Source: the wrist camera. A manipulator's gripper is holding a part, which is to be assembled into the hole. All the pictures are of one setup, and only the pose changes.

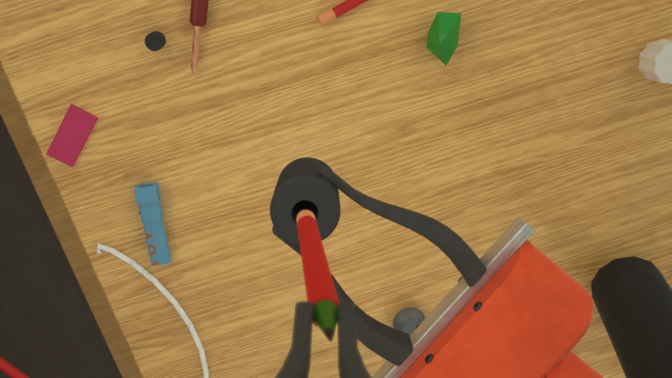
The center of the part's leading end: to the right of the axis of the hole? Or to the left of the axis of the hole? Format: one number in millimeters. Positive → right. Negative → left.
0.7

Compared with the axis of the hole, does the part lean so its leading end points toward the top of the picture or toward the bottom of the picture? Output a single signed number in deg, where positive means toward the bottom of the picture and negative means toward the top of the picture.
4

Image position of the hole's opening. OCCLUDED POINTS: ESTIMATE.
(304, 213)

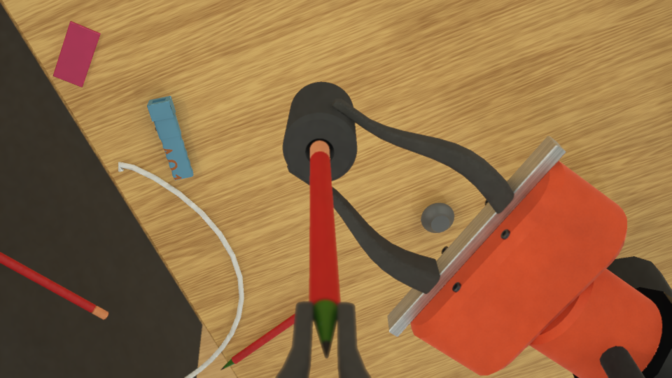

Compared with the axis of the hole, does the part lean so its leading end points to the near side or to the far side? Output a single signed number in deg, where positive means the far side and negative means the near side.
1

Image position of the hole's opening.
(319, 152)

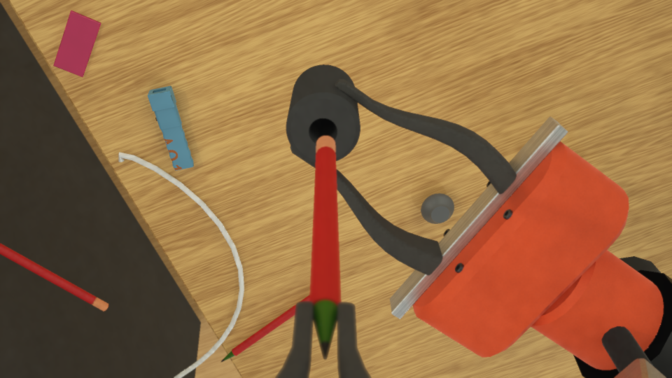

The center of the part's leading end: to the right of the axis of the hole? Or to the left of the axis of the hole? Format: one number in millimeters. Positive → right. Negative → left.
1.3

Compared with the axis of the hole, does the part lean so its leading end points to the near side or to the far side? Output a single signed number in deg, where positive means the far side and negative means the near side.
0

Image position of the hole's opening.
(323, 131)

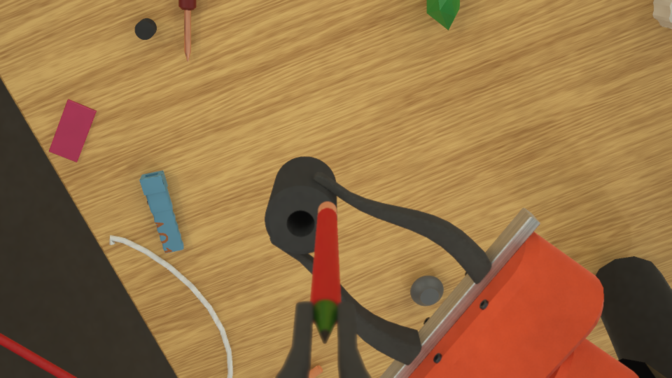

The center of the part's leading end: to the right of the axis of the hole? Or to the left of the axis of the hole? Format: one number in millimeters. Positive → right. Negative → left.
11.1

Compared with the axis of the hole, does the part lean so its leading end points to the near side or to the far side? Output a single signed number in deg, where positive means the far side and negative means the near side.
7

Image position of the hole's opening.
(300, 223)

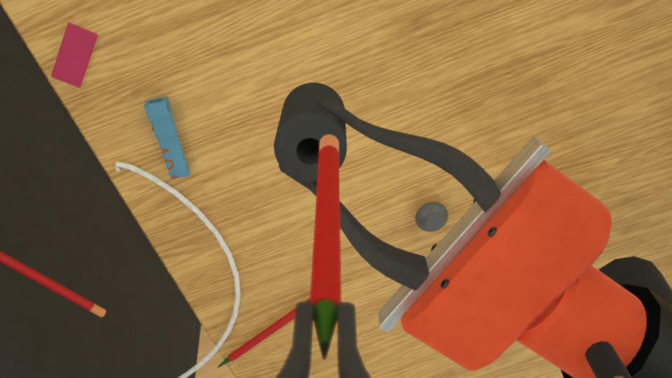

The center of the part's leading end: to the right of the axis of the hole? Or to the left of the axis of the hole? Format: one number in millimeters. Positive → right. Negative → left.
7.9

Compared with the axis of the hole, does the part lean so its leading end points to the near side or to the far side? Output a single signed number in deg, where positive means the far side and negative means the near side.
0

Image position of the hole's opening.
(310, 151)

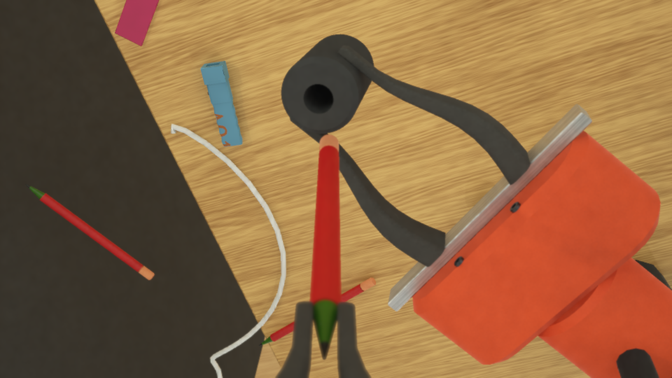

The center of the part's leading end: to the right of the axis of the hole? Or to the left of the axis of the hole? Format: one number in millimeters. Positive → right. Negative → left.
4.7

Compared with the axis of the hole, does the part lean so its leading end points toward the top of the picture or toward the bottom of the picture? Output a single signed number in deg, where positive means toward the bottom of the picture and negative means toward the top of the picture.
-1

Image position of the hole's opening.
(318, 99)

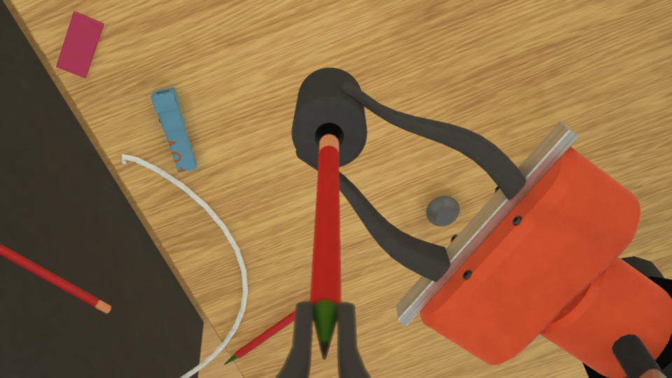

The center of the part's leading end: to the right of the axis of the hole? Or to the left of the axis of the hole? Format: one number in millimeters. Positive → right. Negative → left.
0.0

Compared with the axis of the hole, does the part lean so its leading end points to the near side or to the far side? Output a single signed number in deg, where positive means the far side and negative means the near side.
0

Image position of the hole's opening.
(329, 136)

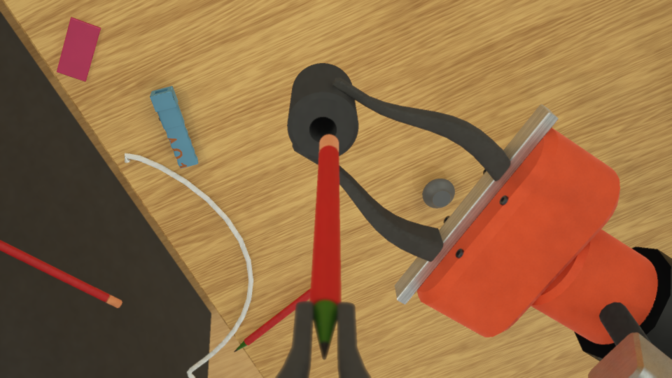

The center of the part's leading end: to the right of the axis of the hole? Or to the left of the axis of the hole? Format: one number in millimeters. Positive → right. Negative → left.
2.5

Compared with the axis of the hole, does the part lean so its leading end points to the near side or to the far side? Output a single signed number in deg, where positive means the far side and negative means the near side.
1

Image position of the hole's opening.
(323, 129)
